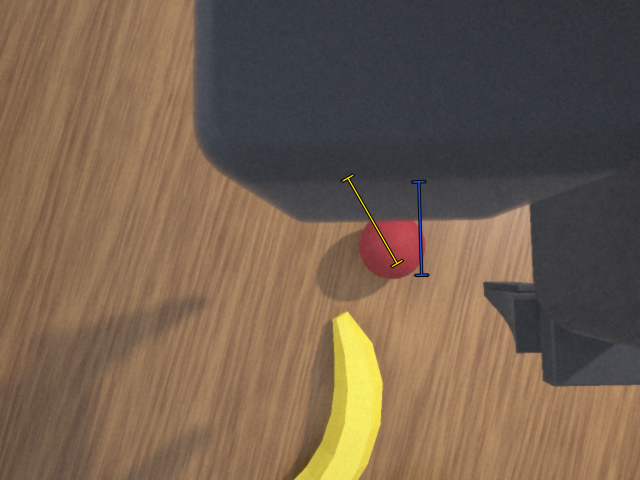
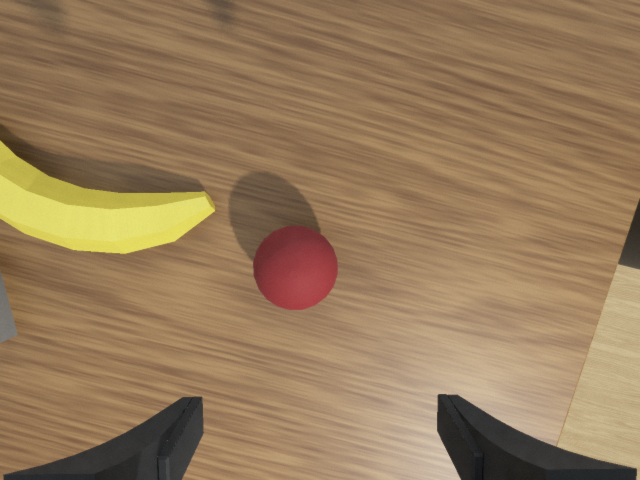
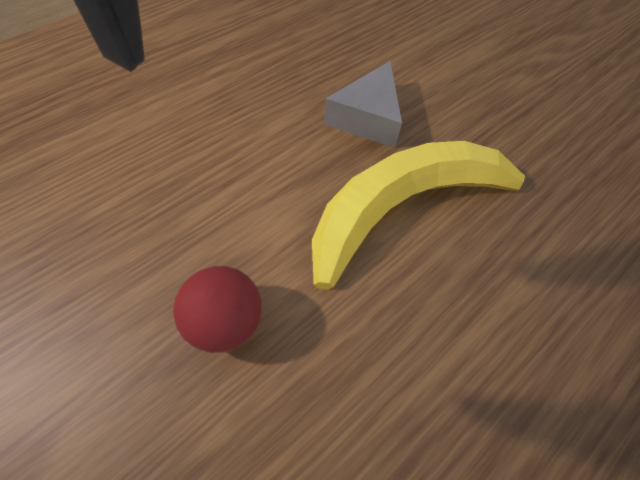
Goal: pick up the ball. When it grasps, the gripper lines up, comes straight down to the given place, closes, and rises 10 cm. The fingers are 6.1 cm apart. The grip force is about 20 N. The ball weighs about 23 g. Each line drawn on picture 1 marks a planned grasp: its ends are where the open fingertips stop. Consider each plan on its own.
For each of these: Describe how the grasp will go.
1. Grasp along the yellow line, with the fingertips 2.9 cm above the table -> A finger hits the ball on the way in.
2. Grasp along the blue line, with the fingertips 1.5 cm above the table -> A finger catches its edge, and pushes it aside.
